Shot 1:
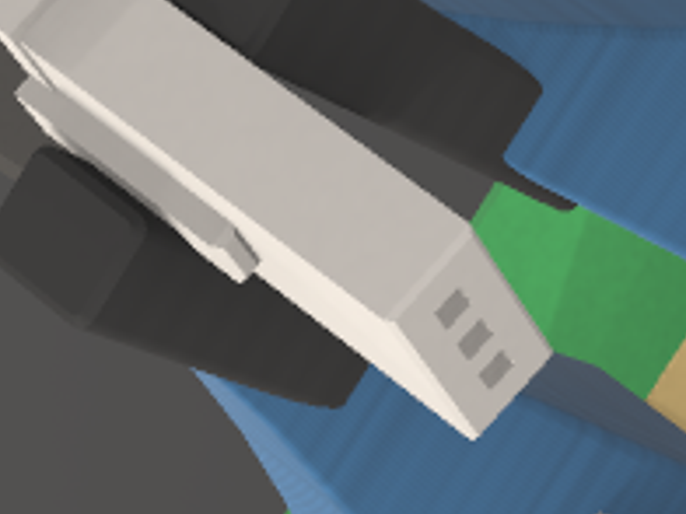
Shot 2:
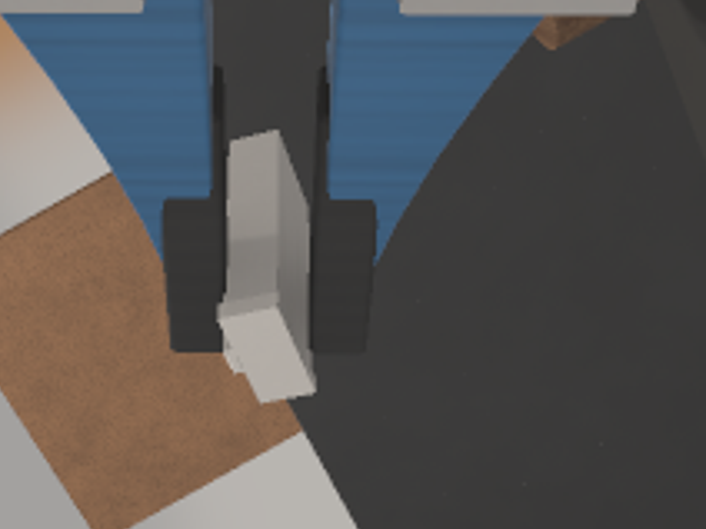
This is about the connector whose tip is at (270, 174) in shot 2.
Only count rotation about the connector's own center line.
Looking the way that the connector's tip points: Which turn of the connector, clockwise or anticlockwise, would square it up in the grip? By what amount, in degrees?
Clockwise, 18 deg
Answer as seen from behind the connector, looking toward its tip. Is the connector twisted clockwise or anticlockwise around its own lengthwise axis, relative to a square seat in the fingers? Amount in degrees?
Anticlockwise, 18 deg
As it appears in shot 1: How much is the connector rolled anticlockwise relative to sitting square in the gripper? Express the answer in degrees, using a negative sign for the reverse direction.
-18
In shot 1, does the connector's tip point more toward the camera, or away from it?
Toward
